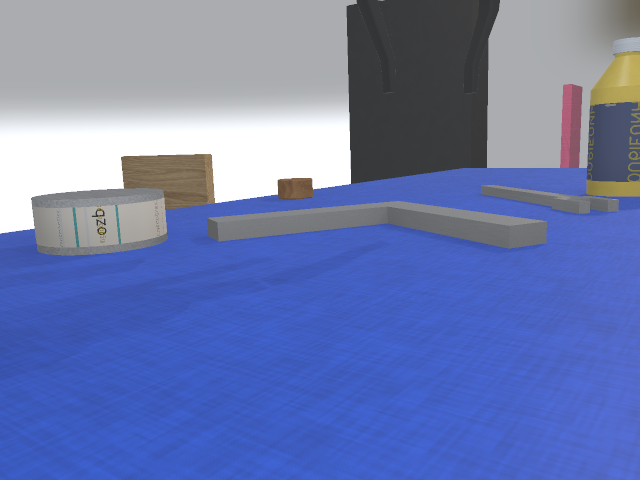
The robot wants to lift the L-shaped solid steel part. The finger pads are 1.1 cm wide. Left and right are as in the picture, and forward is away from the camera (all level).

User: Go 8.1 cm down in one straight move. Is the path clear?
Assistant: Yes
